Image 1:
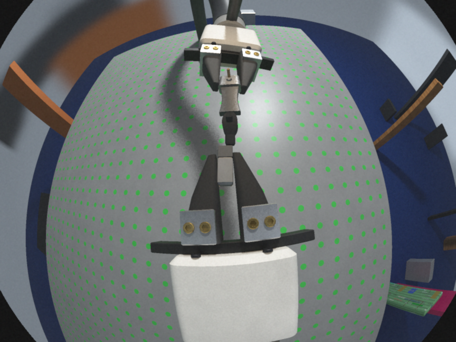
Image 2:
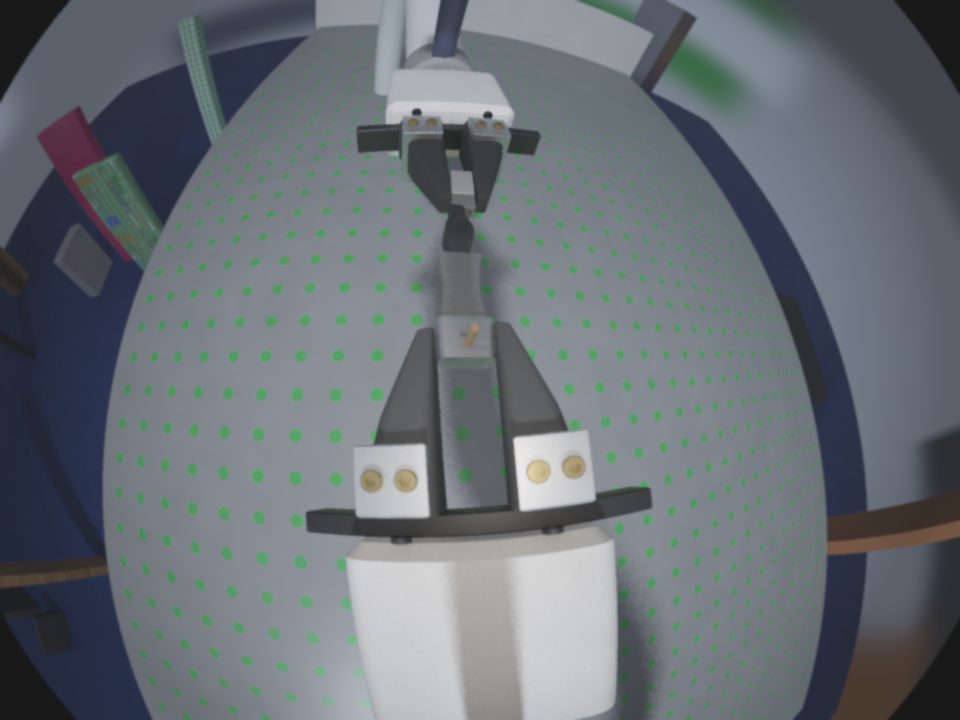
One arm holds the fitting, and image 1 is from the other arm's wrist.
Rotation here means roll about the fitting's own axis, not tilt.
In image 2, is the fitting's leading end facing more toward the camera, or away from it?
Away
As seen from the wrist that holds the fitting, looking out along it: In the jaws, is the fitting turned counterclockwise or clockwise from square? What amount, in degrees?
Clockwise, 13 degrees
